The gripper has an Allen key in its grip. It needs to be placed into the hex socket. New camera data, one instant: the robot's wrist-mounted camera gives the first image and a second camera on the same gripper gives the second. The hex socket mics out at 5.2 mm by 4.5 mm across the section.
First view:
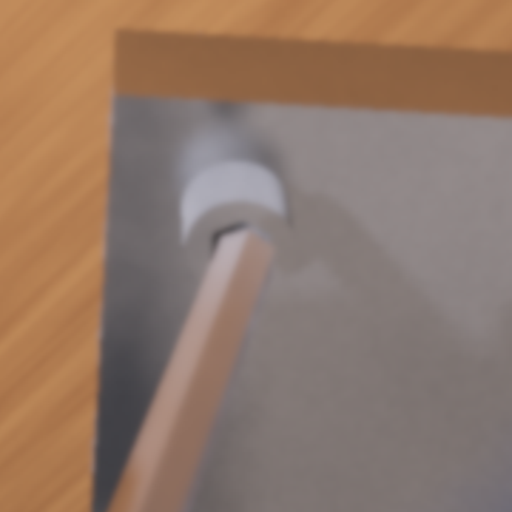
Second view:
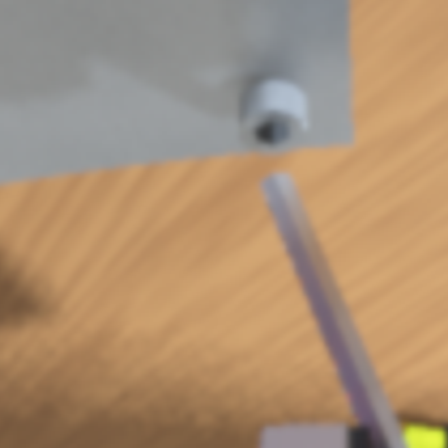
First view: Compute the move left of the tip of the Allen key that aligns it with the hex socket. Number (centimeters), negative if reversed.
0.06

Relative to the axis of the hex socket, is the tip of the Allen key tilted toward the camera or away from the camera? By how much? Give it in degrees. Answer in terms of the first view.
away, 3°

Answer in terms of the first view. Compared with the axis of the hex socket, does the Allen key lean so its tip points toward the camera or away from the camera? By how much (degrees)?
away, 3°

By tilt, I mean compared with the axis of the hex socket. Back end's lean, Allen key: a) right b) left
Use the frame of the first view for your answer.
b

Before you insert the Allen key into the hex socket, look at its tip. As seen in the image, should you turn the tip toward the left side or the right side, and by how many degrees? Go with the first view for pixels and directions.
The left side, 16 degrees

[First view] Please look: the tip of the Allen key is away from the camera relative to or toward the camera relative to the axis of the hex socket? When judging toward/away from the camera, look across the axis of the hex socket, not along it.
toward

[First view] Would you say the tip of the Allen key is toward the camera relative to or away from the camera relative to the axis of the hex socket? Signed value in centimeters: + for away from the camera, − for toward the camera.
-0.35
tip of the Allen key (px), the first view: (248, 253)
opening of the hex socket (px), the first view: (240, 248)
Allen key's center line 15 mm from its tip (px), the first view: (198, 383)
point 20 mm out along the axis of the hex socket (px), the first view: (260, 432)
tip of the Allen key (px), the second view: (275, 181)
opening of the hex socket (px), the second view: (272, 133)
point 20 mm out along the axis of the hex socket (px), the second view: (274, 258)
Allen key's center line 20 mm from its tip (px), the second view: (325, 301)
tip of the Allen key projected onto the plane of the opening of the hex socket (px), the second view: (274, 150)
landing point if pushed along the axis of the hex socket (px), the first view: (243, 210)

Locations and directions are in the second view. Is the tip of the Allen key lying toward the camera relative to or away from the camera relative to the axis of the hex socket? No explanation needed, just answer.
away
